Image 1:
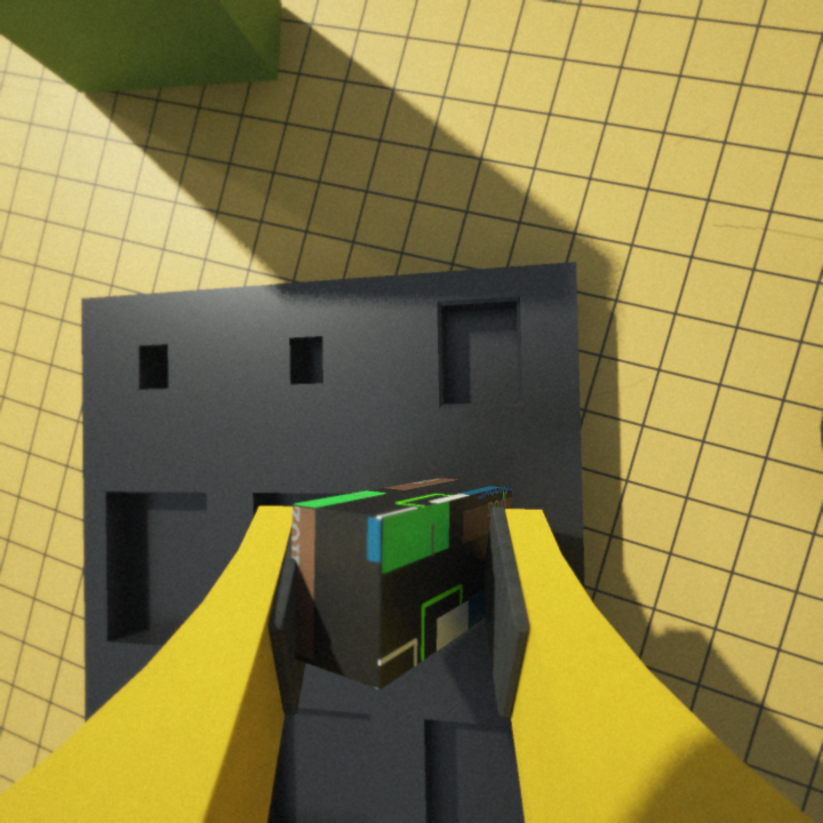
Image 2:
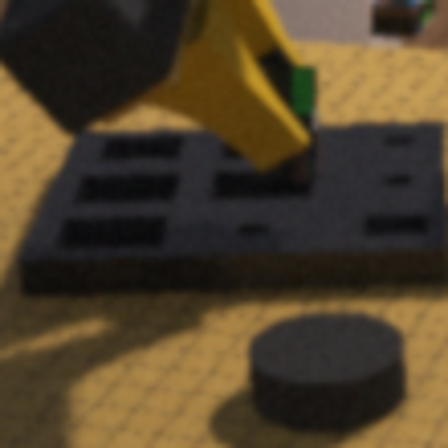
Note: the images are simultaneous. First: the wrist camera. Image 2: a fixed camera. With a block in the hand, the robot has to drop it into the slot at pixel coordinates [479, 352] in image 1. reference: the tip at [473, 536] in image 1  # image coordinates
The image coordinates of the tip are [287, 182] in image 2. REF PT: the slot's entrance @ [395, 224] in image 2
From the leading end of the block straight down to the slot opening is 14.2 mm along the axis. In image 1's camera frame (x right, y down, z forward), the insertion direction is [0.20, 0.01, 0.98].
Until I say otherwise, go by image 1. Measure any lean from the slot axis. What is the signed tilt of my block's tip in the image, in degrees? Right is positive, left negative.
22°
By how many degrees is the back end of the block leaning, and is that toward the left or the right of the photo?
22°, toward the left.
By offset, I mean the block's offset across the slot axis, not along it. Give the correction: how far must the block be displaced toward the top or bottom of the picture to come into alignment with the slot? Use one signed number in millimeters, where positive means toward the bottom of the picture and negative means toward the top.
-30.8 mm
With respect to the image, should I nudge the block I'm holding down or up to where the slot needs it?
up
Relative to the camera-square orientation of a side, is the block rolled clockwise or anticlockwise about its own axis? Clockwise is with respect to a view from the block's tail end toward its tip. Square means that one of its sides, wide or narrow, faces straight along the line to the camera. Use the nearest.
clockwise
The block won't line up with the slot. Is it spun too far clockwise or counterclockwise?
It's spun 2° too far clockwise.
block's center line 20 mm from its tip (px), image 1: [403, 564]
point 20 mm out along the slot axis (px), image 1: [468, 338]
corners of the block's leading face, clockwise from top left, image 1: [439, 477], [512, 484], [511, 599], [438, 584]
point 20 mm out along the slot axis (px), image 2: [392, 161]
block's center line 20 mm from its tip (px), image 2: [286, 114]
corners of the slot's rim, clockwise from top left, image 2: [364, 215], [426, 213], [426, 232], [362, 234]
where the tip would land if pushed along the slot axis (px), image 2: [290, 226]
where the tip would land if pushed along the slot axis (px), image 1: [480, 519]
